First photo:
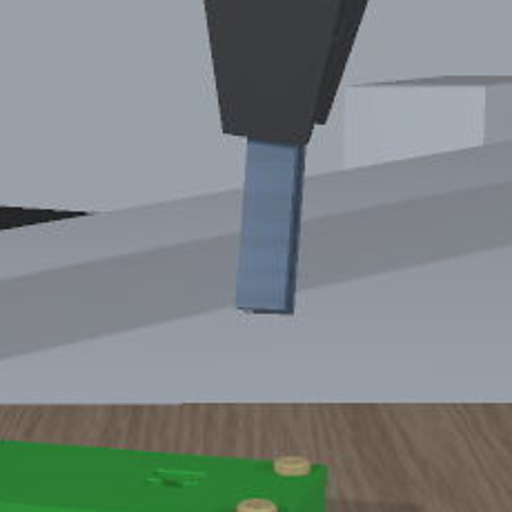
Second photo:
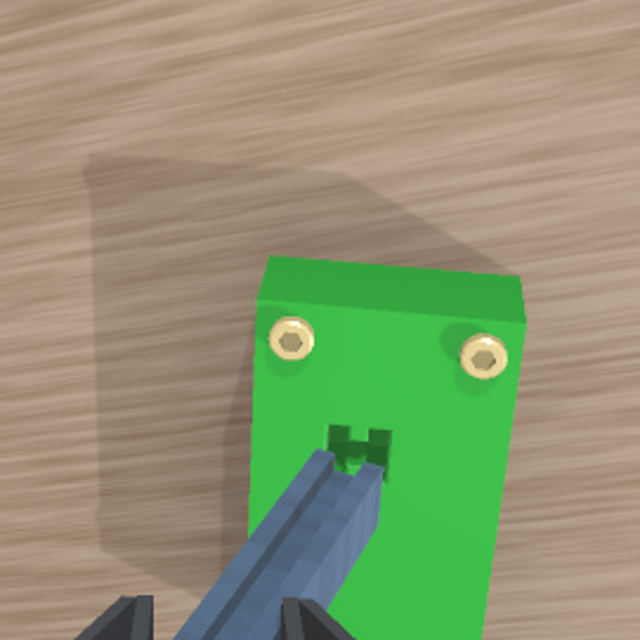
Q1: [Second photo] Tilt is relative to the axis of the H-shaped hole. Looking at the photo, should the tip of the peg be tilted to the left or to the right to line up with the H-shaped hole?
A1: To the left.
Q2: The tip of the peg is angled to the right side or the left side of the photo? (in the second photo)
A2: It is angled to the right side.
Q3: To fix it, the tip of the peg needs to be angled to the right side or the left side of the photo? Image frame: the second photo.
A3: It needs to be angled to the left side.
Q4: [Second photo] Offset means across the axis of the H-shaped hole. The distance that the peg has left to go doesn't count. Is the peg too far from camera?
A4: No
